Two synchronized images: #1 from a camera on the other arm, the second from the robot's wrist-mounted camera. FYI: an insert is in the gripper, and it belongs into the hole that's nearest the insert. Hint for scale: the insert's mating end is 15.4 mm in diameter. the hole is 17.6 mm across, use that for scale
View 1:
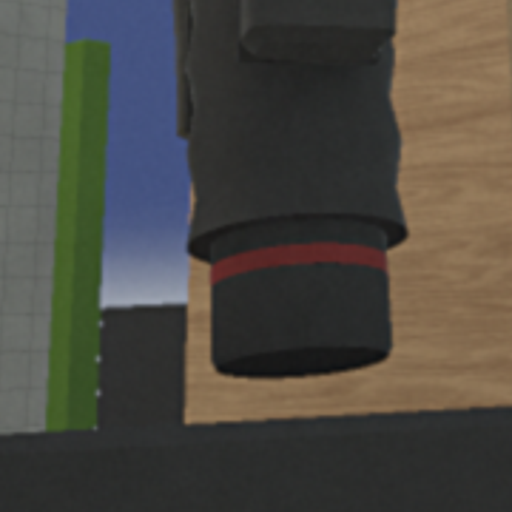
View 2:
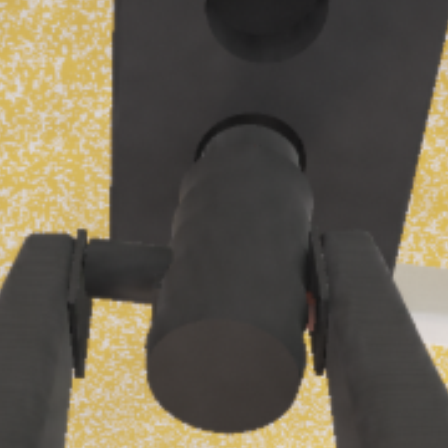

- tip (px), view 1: (303, 363)
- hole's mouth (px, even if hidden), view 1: (280, 425)
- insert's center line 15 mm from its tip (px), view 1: (296, 187)
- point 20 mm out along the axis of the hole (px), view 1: (278, 179)
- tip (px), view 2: (250, 167)
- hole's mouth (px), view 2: (250, 163)
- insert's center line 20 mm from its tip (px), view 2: (240, 242)
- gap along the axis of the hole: 0.47 cm
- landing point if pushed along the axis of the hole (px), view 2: (249, 151)
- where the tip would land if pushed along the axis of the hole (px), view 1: (303, 423)
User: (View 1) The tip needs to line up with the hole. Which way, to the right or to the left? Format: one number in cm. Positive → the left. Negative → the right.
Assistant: 0.20
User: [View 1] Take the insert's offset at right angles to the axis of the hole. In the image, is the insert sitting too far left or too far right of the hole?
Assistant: Right
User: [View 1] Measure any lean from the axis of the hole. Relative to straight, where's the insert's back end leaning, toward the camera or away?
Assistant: It's leaning away from the camera.
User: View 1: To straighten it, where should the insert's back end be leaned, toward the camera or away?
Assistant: It should be leaned toward the camera.
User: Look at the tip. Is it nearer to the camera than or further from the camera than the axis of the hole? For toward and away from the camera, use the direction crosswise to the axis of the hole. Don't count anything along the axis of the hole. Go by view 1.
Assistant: further
